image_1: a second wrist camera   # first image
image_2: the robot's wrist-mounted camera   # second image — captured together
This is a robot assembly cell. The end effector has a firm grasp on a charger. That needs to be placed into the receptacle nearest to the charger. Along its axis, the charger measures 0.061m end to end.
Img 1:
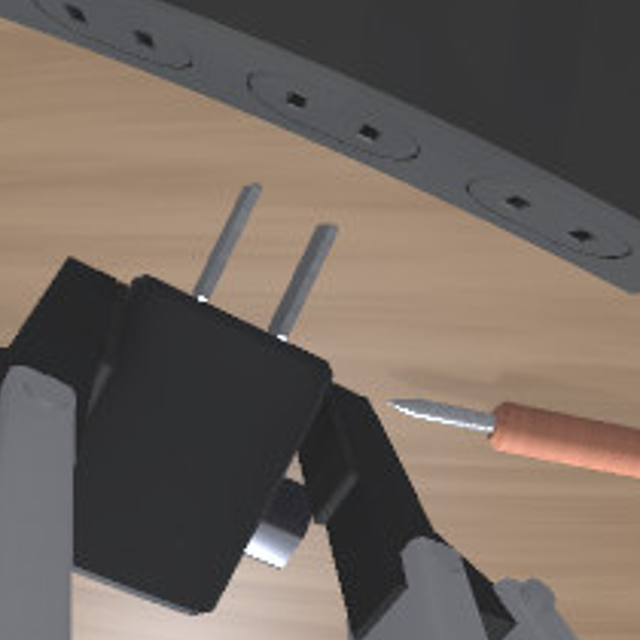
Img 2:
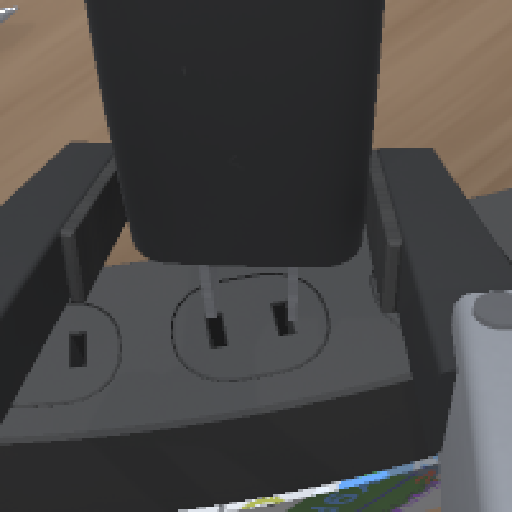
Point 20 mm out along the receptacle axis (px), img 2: (240, 256)

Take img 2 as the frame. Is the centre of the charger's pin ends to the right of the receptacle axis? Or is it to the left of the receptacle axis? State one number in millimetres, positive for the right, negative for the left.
+1

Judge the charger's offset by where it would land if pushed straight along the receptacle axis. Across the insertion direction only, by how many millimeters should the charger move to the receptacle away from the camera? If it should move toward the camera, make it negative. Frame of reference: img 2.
+8 mm

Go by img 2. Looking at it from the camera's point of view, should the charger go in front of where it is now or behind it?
behind
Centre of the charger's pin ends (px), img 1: (292, 205)
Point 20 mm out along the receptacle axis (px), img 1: (283, 231)
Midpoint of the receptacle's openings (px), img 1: (332, 117)
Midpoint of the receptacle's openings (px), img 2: (249, 324)
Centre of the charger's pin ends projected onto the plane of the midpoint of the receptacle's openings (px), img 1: (336, 103)
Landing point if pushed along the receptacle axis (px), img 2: (260, 359)
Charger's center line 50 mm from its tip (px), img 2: (236, 33)
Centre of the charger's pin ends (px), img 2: (252, 305)

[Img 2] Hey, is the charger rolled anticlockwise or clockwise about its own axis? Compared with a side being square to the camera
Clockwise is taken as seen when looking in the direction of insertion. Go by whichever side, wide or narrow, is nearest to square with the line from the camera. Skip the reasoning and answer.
Clockwise

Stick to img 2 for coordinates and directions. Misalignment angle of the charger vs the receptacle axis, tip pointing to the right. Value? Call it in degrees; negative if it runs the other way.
-2.1

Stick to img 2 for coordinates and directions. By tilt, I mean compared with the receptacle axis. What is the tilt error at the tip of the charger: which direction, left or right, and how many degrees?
Left, 2.1°

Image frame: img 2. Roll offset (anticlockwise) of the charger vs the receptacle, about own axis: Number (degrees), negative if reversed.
-13.6

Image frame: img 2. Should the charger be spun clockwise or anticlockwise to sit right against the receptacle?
anticlockwise
